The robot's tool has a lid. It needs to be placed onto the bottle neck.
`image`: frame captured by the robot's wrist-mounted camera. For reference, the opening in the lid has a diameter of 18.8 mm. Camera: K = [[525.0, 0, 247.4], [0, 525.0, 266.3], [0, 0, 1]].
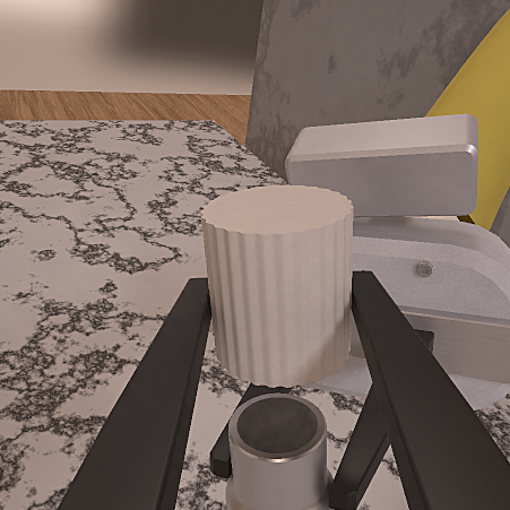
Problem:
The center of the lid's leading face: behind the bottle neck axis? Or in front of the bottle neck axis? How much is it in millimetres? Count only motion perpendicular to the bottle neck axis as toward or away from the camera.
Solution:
Behind, 9 mm
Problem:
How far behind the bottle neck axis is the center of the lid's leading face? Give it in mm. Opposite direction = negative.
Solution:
9
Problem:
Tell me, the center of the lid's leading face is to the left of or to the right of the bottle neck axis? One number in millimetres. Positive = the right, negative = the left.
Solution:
2
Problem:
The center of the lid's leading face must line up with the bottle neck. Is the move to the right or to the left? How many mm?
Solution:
Left, 2 mm
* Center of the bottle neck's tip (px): (277, 423)
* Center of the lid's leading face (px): (282, 345)
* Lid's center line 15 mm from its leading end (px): (279, 272)
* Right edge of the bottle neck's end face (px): (326, 421)
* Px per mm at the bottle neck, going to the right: 5.6
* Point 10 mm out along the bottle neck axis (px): (274, 377)
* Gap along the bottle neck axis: 11 mm
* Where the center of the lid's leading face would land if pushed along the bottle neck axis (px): (284, 392)
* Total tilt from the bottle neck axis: 0.0°
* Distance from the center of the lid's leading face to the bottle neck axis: 9 mm
